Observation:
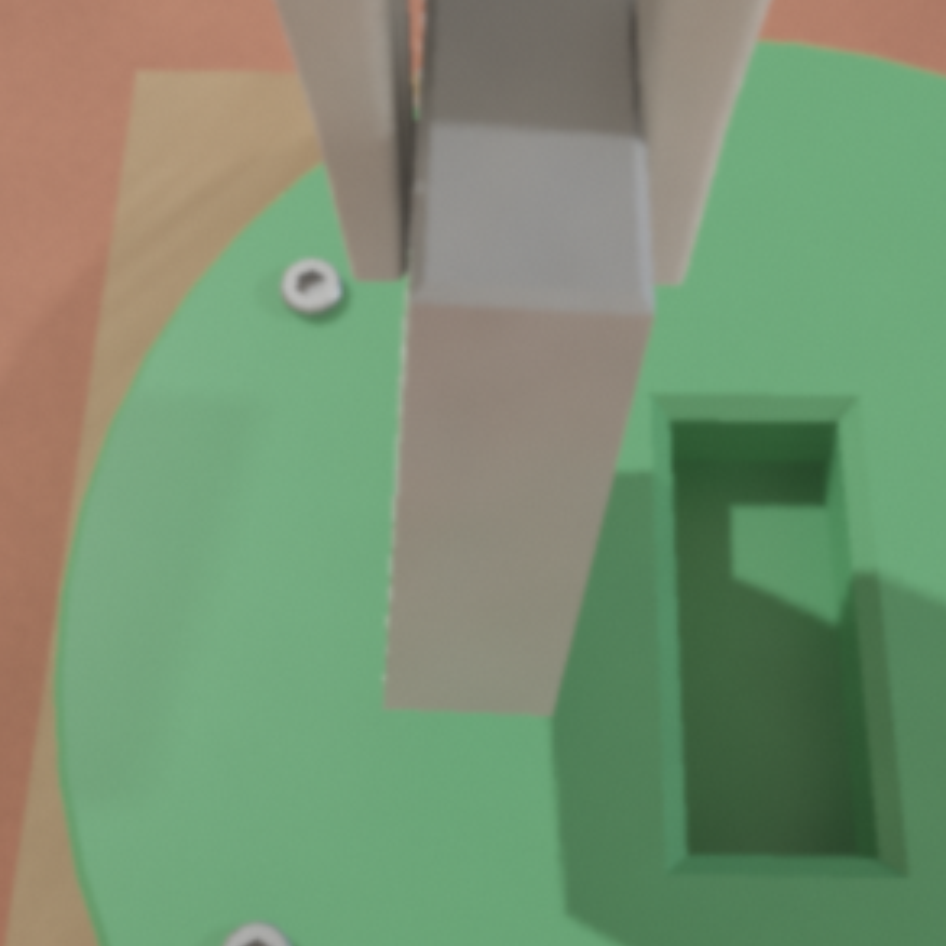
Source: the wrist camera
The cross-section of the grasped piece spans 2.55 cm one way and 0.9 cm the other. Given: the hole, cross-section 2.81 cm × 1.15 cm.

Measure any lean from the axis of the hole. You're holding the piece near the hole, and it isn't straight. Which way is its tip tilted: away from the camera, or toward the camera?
toward

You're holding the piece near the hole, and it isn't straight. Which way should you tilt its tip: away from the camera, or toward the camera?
away

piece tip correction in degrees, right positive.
3

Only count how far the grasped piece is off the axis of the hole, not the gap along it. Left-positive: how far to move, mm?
-18.8 mm

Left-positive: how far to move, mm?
-18.8 mm

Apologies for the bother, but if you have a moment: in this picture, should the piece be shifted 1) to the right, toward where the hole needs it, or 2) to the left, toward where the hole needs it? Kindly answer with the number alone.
1
